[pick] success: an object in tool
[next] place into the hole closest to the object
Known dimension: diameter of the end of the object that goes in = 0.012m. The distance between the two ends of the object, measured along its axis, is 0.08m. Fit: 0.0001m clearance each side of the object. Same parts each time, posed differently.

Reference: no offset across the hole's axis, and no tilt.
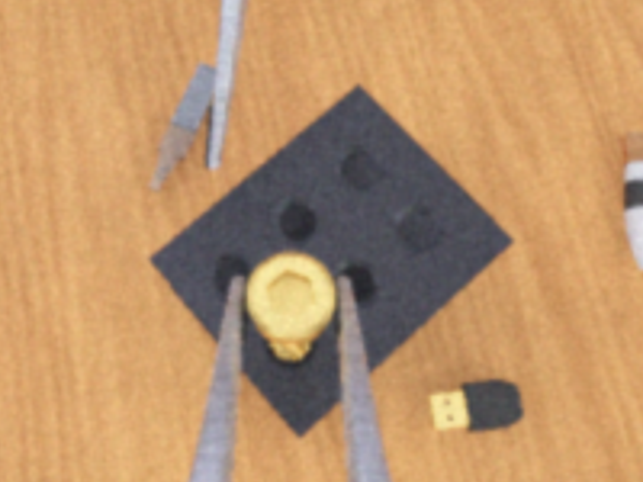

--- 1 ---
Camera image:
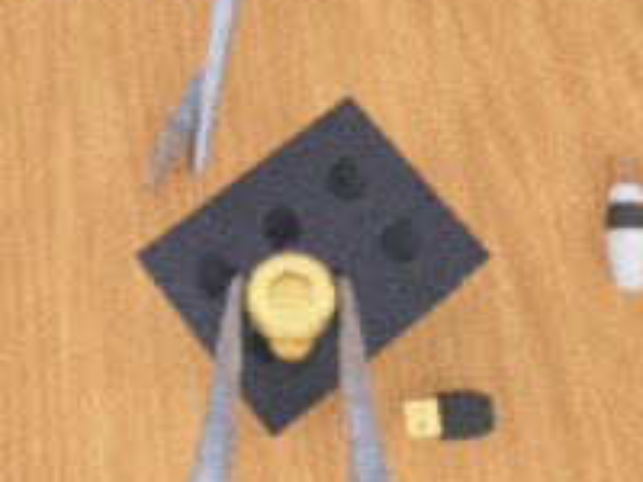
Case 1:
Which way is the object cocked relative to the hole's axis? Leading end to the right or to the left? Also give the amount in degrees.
0 degrees
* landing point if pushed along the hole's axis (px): (290, 344)

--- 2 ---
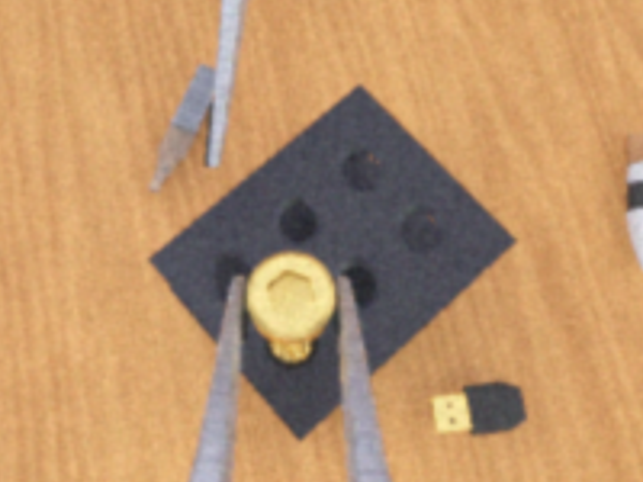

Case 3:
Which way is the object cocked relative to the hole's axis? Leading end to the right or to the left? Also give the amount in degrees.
0 degrees
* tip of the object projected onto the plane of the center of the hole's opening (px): (291, 342)

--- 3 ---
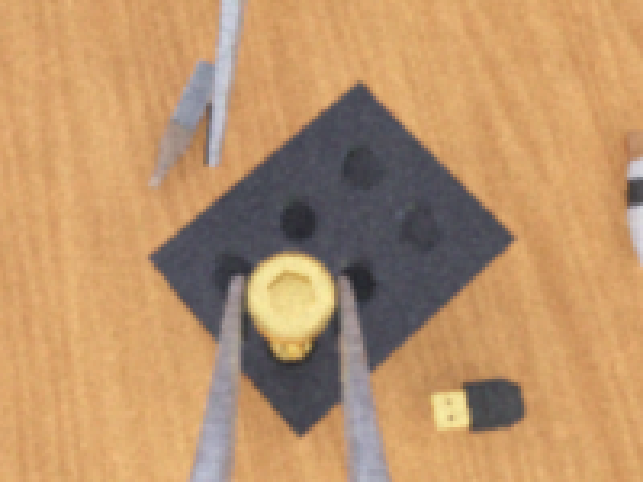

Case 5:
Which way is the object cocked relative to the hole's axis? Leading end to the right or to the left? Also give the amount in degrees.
0 degrees
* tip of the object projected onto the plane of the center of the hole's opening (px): (290, 340)

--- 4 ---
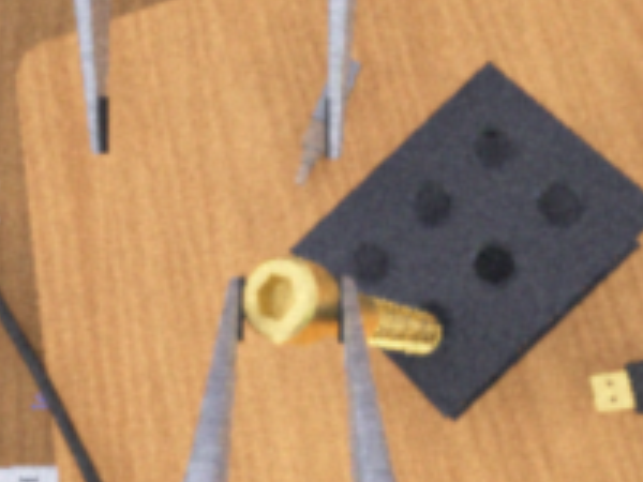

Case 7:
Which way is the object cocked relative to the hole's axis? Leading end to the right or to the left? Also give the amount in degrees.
17 degrees right
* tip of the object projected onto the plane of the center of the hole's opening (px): (425, 338)

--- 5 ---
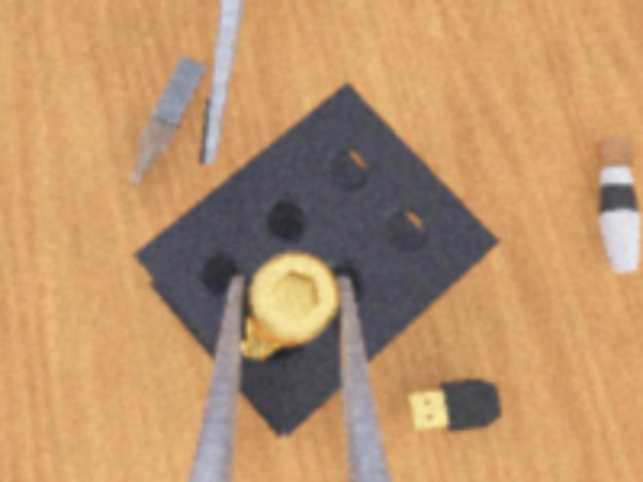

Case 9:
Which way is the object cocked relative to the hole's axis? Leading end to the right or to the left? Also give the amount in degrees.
5 degrees left
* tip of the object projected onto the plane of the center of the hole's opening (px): (256, 340)

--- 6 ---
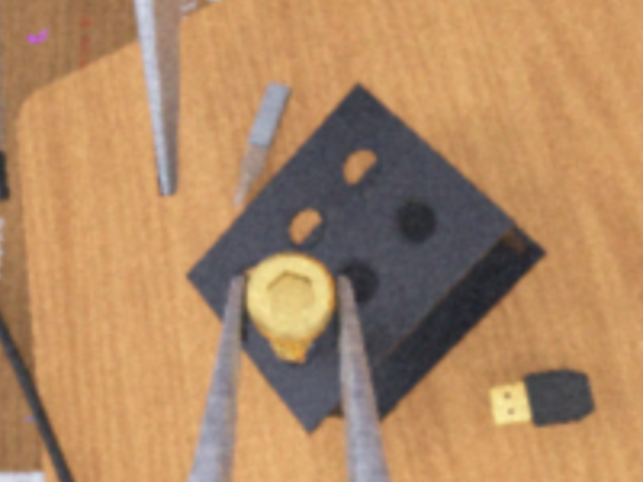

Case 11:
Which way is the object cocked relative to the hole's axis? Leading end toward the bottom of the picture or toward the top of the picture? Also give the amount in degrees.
7 degrees down
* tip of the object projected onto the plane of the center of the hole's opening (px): (311, 344)
